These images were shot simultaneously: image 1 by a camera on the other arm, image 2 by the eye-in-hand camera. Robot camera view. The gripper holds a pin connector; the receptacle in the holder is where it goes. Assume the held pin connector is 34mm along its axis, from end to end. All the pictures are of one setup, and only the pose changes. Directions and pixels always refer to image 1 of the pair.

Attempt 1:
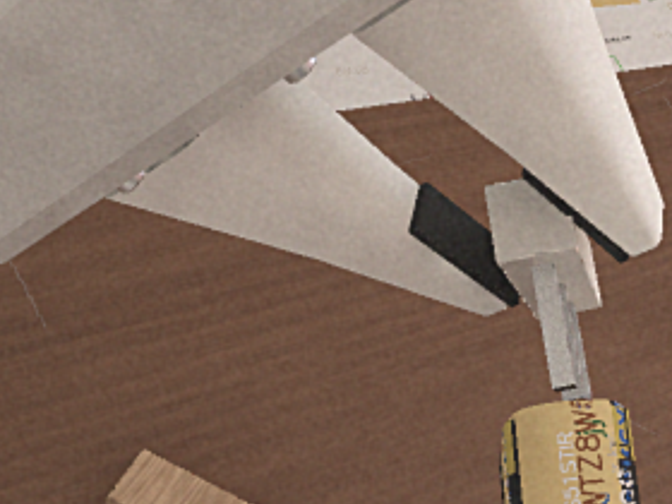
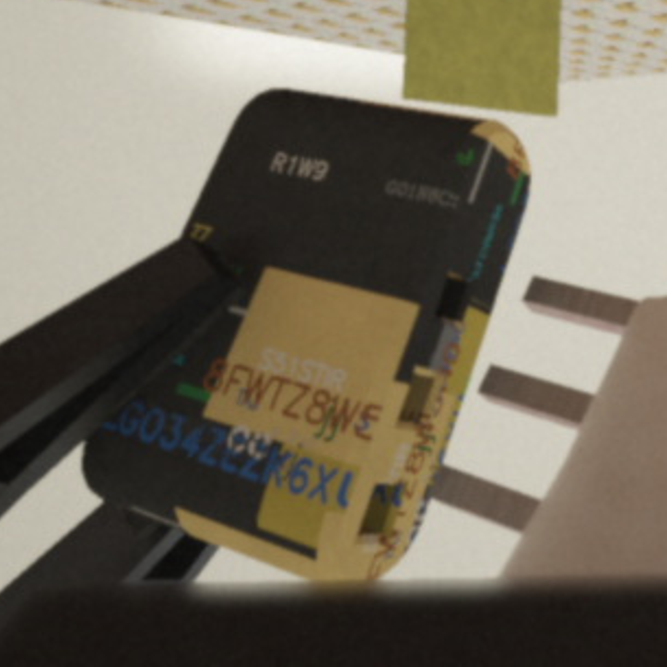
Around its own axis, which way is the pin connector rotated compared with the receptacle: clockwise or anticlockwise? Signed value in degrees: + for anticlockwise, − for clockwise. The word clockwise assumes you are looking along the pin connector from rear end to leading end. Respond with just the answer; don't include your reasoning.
-13

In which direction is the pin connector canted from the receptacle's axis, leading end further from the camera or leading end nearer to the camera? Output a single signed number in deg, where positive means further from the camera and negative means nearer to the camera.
2

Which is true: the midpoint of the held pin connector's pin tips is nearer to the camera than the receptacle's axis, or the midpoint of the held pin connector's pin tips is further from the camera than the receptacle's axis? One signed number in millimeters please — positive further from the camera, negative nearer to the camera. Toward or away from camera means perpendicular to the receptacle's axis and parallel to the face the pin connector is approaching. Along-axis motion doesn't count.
4.3

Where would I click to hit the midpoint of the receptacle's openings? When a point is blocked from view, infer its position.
[551, 428]

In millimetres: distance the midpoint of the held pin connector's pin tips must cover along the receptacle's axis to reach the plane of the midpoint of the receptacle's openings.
5.2 mm

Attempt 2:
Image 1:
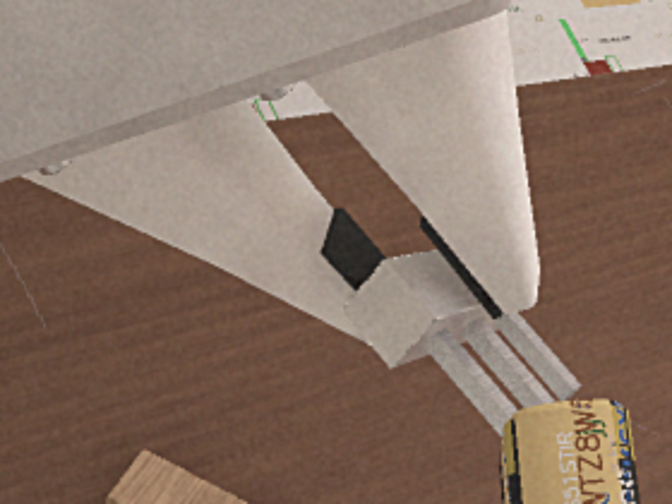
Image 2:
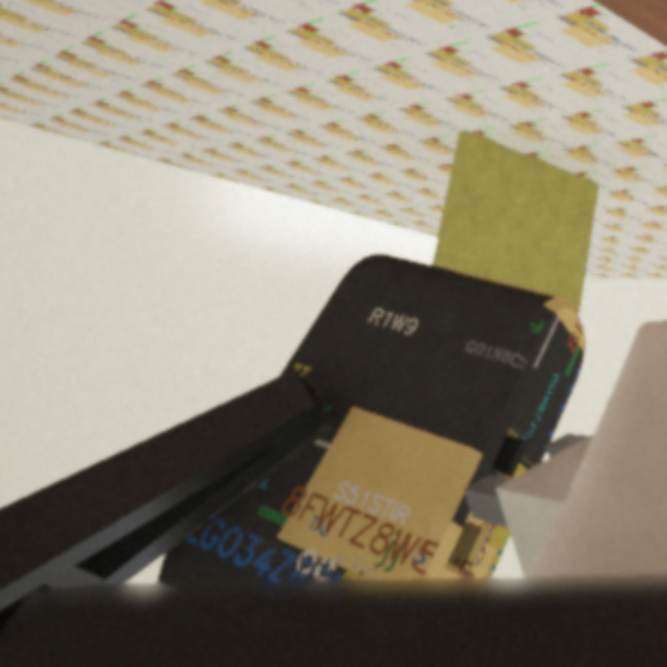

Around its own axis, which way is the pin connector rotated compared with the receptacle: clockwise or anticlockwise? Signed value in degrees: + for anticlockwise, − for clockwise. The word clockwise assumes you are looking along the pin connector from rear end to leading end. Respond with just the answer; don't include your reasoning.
-40

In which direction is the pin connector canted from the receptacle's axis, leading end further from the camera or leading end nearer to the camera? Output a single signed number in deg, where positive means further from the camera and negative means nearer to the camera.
5

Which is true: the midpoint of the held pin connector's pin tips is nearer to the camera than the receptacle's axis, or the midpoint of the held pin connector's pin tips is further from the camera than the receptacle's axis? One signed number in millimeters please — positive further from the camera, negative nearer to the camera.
14.2

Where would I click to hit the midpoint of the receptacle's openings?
[551, 428]

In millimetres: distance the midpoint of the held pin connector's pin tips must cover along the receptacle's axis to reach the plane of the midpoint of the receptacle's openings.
6.5 mm

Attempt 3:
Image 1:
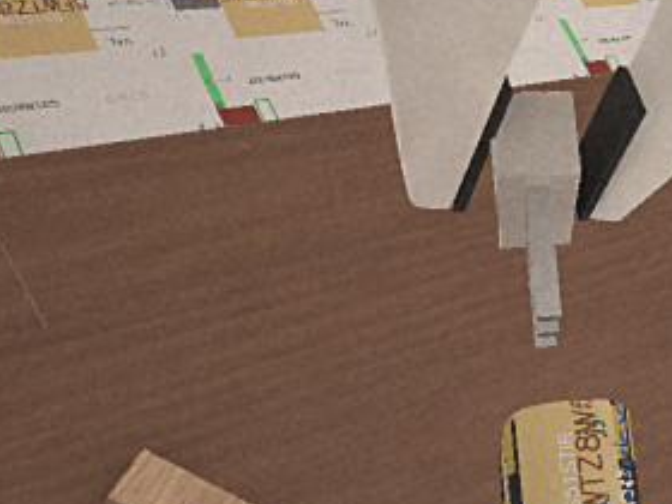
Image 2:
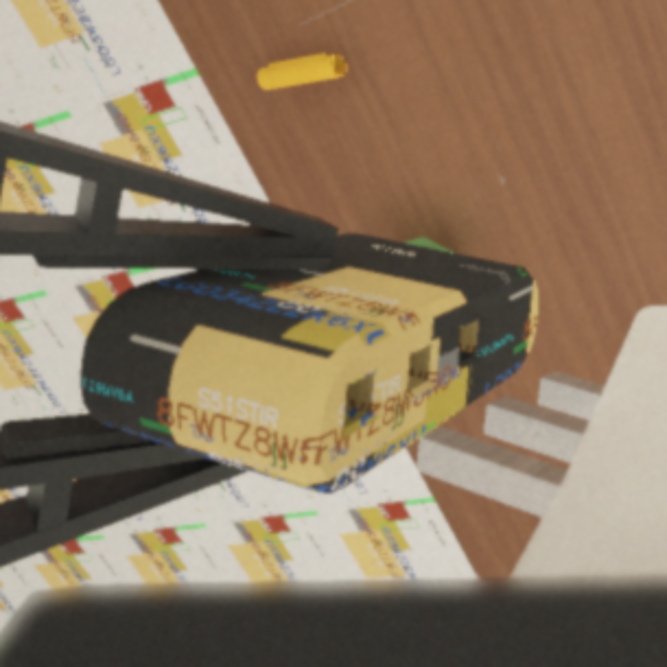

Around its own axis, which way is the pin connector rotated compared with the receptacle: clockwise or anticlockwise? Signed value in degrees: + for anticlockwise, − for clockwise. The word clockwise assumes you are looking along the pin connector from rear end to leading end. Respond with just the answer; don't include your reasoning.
-3

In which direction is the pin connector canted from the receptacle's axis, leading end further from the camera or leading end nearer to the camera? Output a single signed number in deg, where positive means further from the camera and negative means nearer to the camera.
5

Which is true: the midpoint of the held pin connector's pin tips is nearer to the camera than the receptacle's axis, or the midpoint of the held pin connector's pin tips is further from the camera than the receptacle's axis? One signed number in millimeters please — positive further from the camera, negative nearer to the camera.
-6.0

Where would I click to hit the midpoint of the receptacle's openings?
[551, 428]

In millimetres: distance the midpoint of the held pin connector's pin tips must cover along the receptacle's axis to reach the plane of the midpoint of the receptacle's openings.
14.4 mm
